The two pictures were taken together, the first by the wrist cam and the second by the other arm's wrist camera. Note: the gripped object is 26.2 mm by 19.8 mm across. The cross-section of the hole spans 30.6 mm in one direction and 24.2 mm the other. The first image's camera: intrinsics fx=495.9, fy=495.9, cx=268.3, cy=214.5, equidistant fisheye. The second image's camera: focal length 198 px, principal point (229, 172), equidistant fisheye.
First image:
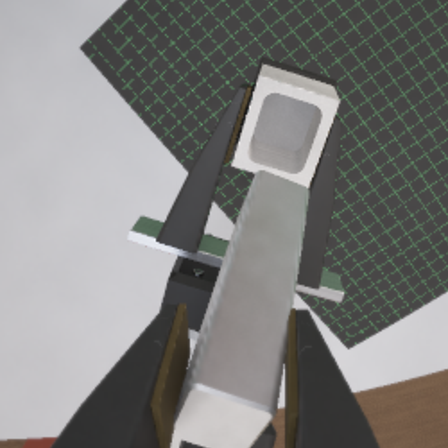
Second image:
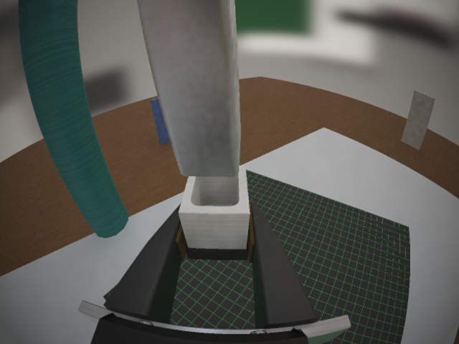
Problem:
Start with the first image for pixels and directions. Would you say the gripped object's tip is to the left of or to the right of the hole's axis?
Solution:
Left

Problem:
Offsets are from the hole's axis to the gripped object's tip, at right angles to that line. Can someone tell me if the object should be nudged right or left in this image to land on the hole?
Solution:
It should be nudged right.

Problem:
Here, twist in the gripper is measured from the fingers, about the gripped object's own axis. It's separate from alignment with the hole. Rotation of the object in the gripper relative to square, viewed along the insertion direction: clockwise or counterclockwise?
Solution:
Clockwise

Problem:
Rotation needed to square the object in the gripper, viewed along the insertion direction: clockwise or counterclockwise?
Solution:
Counterclockwise

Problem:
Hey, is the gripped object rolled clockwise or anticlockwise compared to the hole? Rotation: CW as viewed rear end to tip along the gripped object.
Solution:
Clockwise

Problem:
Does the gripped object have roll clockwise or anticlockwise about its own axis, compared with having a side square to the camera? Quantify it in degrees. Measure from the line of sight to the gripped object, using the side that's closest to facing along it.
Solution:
Clockwise, 9 deg

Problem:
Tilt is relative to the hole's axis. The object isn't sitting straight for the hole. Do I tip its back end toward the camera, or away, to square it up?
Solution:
Toward

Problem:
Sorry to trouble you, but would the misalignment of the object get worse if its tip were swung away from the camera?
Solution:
No

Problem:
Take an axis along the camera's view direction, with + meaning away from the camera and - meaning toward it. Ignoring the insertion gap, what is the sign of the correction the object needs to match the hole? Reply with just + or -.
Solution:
-

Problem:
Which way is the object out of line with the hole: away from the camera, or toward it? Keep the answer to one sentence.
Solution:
It is out of line away from the camera.

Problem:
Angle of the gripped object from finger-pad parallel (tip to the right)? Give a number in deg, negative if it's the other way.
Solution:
7
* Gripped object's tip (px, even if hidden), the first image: (272, 205)
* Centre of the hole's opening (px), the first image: (284, 134)
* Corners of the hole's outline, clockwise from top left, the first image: (266, 89), (325, 108), (301, 176), (244, 159)
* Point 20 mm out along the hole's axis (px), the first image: (283, 150)
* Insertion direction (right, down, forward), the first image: [0.04, -0.44, 0.90]
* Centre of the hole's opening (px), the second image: (216, 185)
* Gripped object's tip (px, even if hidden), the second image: (213, 152)
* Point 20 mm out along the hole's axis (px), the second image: (214, 153)
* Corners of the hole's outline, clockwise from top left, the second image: (197, 169), (238, 169), (239, 206), (189, 205)
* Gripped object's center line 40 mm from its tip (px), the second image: (198, 39)
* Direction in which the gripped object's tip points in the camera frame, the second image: [0.06, 0.70, 0.72]
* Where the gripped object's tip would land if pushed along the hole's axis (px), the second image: (216, 210)
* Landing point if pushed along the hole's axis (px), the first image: (274, 174)
